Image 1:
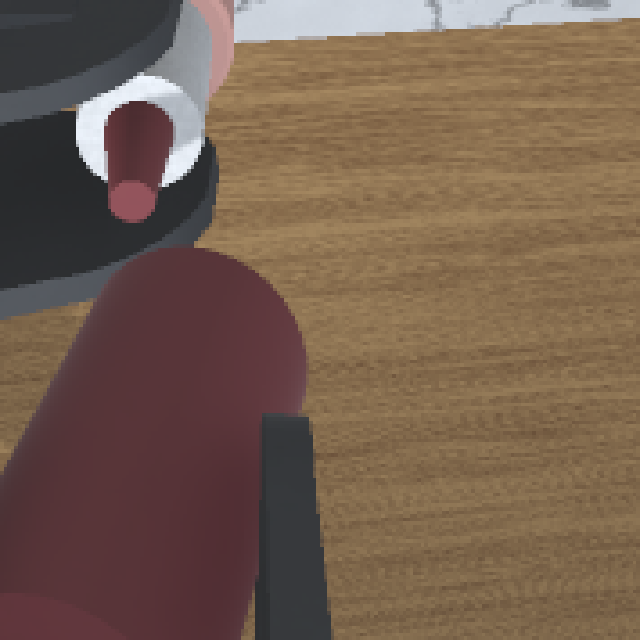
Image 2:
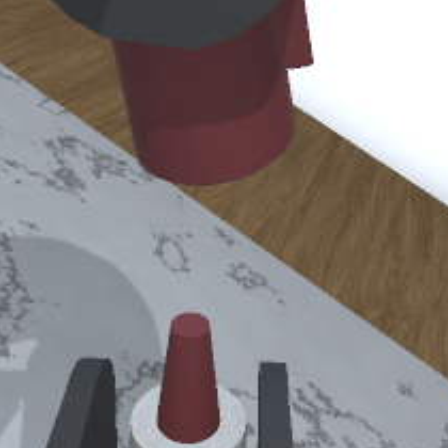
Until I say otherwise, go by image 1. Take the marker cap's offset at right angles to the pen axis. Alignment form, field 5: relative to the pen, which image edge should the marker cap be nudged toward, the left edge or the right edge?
Left edge
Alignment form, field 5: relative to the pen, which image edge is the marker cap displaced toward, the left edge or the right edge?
Right edge
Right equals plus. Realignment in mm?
-5.1 mm
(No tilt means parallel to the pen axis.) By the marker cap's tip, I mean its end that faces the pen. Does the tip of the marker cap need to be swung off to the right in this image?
No.
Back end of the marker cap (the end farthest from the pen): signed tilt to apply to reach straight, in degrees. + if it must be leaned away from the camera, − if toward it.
7°
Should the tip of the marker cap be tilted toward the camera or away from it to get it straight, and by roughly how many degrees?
Toward the camera, 7°
